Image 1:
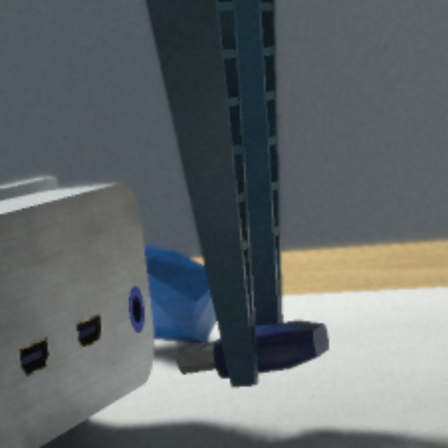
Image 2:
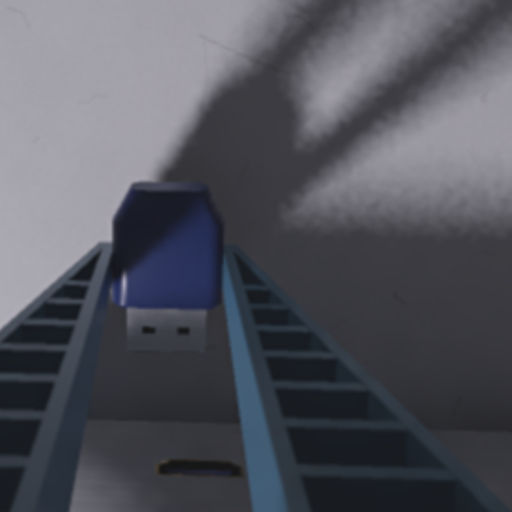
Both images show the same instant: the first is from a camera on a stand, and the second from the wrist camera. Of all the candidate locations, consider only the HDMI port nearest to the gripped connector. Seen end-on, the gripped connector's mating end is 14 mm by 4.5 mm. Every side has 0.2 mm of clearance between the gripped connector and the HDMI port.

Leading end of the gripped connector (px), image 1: [186, 360]
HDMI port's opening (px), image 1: [89, 331]
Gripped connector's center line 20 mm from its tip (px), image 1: [275, 347]
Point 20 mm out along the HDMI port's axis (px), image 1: [178, 323]
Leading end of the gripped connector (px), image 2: [165, 347]
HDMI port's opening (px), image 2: [199, 468]
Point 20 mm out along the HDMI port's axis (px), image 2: [202, 360]
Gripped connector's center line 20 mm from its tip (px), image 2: [167, 242]
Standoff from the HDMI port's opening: 18.7 mm
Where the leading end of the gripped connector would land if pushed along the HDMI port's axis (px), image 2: [163, 442]
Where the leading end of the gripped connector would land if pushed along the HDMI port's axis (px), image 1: [104, 367]
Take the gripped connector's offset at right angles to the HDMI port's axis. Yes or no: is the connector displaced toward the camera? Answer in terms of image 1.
No
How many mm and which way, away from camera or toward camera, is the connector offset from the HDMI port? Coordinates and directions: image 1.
7.5 mm away from the camera.
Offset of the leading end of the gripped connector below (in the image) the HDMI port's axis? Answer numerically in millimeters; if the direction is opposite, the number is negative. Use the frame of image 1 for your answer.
+7.7
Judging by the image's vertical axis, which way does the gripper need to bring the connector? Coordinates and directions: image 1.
Up
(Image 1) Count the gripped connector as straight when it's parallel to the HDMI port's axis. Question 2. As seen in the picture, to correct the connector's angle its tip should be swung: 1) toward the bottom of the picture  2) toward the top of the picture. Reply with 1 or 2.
2
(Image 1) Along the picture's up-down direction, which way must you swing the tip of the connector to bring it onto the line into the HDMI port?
Upward
